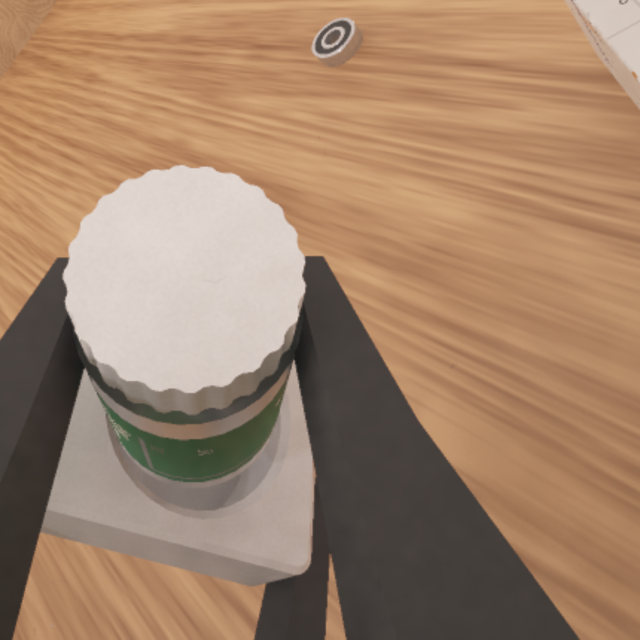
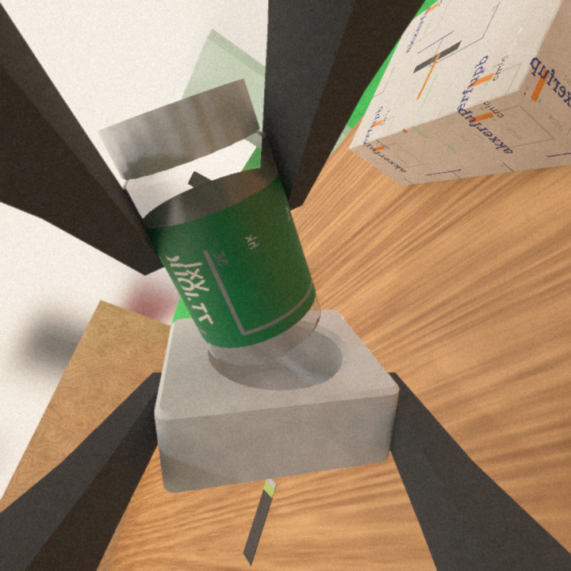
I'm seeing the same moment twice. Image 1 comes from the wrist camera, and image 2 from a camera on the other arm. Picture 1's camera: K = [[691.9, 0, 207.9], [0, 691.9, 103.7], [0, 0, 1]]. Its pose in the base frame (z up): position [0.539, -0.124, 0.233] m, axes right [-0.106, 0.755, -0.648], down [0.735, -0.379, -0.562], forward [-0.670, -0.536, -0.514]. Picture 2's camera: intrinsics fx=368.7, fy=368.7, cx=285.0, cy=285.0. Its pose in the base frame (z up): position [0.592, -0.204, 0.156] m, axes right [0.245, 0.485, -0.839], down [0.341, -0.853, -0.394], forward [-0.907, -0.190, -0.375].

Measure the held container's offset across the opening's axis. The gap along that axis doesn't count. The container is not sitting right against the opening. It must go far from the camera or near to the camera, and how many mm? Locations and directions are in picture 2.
Far from the camera, by 2 mm.
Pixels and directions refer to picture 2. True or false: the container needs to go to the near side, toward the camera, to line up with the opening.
False
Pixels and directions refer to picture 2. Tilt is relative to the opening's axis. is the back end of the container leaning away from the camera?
no
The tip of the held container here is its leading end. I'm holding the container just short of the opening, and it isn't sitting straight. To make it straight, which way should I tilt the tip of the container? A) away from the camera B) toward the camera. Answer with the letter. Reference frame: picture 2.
B
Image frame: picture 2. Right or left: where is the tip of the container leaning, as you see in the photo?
right
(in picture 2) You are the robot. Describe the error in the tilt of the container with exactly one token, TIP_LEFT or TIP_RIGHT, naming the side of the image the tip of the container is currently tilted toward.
TIP_RIGHT
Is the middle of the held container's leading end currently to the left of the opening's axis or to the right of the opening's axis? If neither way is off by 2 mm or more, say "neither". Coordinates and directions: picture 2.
Left
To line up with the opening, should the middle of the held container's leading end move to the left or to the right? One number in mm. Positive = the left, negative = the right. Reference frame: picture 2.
-5
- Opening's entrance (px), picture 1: (201, 405)
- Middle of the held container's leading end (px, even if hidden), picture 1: (194, 395)
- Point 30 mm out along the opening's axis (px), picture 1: (247, 367)
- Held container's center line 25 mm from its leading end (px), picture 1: (192, 362)
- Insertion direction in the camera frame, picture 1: [-0.35, 0.60, 0.72]
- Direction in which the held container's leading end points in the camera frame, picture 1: [0.01, 0.61, 0.79]
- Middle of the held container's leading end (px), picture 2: (265, 327)
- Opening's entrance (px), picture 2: (278, 347)
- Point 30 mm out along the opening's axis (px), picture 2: (280, 269)
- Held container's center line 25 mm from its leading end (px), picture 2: (240, 266)
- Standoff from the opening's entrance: 9 mm
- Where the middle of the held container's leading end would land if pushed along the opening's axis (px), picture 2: (265, 351)
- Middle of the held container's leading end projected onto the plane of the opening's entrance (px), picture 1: (182, 406)
